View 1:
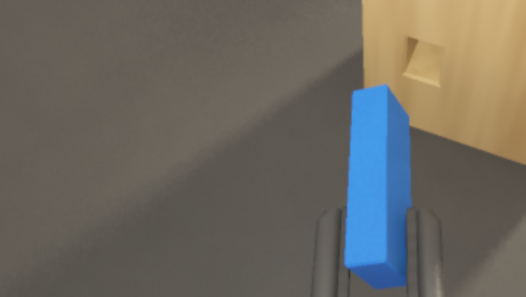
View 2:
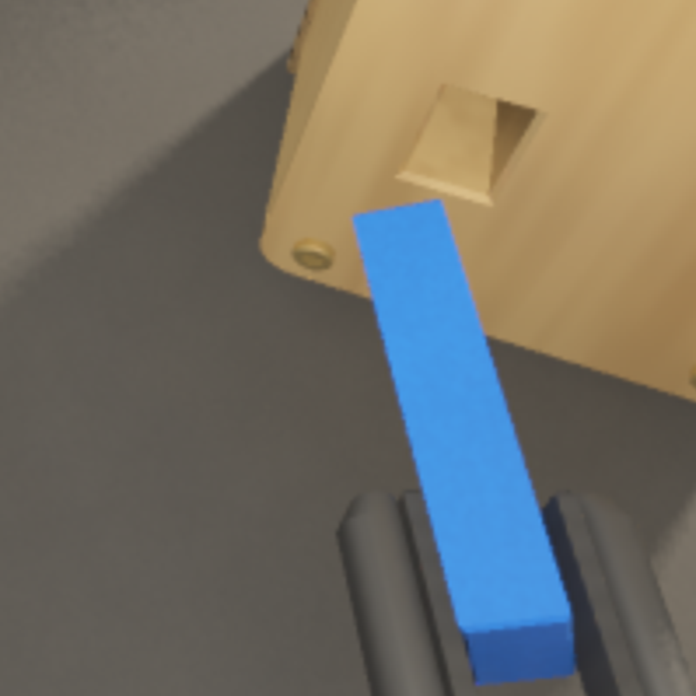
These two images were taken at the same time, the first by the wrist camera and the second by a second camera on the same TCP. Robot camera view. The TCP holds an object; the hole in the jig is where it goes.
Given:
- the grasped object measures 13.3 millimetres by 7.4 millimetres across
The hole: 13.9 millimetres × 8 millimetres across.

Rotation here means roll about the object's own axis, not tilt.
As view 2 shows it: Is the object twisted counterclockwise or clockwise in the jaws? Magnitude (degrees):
22° counterclockwise

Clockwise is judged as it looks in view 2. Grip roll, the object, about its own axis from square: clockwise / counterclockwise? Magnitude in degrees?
22° counterclockwise

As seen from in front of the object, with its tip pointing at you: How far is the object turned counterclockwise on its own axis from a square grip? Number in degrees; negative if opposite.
-22

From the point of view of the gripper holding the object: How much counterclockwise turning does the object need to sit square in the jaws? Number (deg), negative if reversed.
-22
